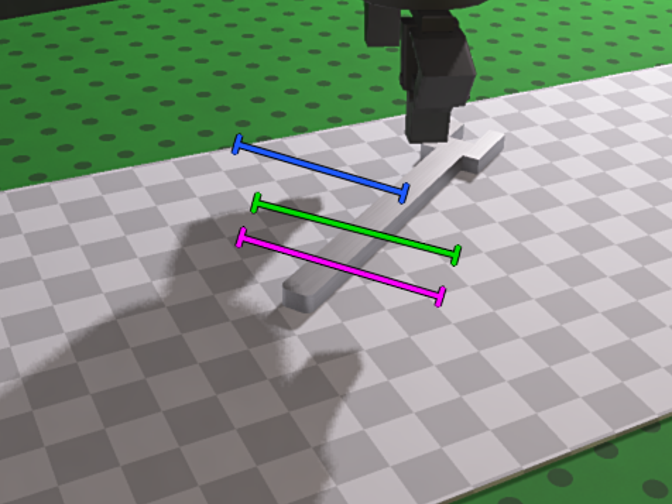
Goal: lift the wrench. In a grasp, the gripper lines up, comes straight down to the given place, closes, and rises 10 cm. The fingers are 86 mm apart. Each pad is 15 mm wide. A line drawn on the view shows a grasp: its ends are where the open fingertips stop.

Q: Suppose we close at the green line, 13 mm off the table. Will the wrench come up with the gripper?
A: No.
